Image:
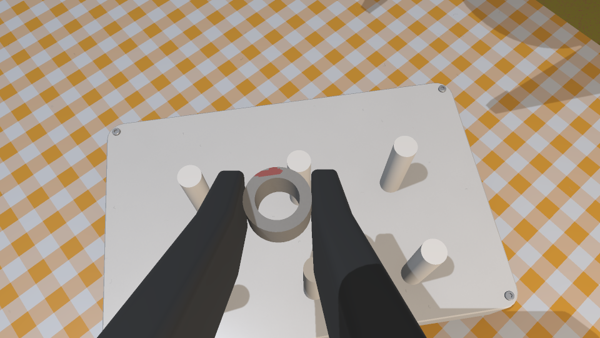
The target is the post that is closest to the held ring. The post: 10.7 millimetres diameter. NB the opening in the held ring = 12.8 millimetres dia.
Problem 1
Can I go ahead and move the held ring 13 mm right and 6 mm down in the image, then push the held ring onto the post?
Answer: Yes. It's already straight, so go ahead.

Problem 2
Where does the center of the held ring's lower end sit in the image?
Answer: (279, 211)

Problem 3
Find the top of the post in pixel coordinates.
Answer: (316, 269)

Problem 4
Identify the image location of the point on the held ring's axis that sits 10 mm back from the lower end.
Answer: (277, 199)

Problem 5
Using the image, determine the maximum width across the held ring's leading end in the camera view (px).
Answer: 65 px

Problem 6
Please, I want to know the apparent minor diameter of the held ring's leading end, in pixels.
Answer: 61 px

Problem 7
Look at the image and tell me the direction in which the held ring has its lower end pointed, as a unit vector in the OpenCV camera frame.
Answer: [0.01, 0.41, 0.91]

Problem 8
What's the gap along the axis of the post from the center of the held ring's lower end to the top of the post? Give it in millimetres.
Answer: Hard to tell when looking along the axis: about 36 to 56 mm. A look from the side would settle it.

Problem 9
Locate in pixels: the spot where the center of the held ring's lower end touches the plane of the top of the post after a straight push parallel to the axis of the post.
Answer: (285, 253)

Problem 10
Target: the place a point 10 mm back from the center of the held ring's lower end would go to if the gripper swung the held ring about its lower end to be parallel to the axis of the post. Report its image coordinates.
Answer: (277, 199)
